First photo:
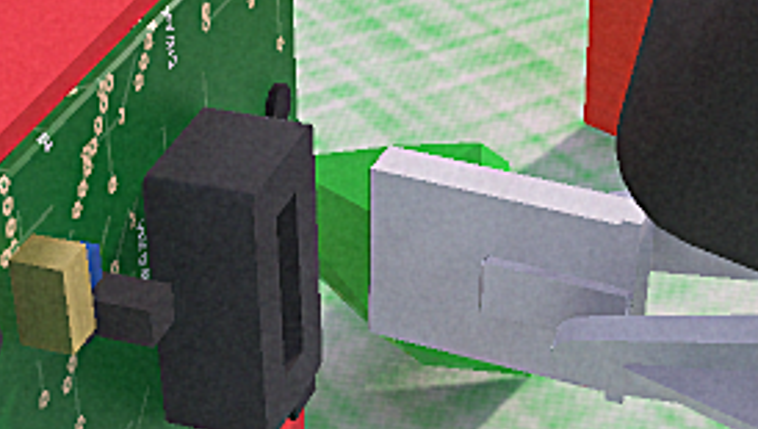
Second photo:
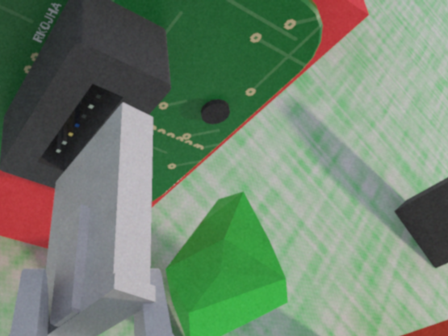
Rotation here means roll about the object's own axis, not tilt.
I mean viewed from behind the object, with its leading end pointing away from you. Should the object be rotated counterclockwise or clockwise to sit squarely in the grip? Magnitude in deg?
Counterclockwise, 29°
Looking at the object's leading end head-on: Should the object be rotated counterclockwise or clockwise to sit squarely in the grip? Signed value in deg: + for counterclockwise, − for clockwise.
-29
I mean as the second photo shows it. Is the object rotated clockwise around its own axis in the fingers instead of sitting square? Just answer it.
Yes
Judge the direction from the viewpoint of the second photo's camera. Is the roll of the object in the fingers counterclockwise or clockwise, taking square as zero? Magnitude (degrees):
Clockwise, 29°
